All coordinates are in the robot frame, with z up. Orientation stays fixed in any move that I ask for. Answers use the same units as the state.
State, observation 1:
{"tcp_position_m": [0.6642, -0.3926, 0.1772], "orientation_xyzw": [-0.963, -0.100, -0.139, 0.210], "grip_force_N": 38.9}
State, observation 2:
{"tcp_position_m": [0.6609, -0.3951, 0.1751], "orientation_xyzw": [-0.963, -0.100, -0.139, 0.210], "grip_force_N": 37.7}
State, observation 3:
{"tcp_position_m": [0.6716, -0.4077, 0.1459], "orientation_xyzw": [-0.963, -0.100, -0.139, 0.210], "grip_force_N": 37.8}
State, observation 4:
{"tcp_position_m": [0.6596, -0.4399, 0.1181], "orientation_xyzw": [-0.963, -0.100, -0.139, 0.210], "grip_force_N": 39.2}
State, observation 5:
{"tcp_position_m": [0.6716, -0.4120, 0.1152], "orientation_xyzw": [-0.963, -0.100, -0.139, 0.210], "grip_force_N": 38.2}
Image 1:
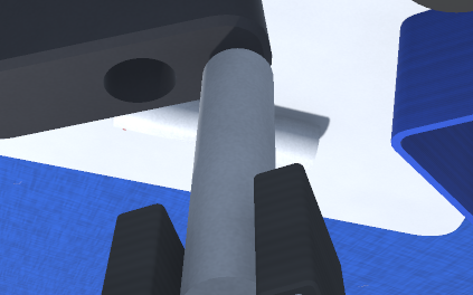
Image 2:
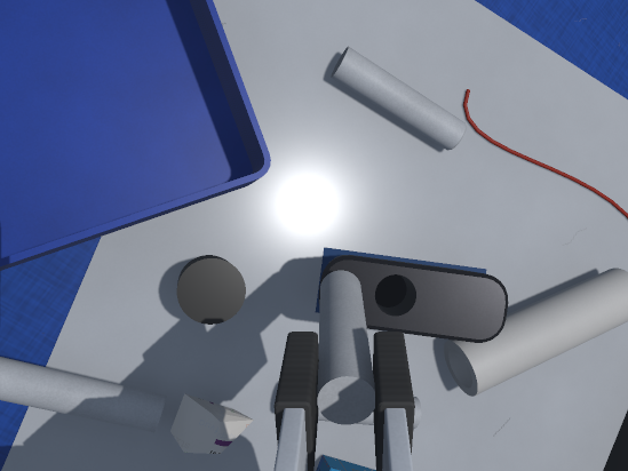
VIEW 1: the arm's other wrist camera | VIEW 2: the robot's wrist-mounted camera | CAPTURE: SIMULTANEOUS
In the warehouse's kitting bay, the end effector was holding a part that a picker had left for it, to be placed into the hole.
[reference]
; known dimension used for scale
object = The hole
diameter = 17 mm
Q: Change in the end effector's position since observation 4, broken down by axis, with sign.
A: [0.0120, 0.0279, -0.0029]
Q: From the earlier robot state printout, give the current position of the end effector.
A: [0.6716, -0.4120, 0.1152]
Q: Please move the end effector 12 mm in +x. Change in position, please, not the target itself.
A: [0.0120, 0.0000, 0.0000]
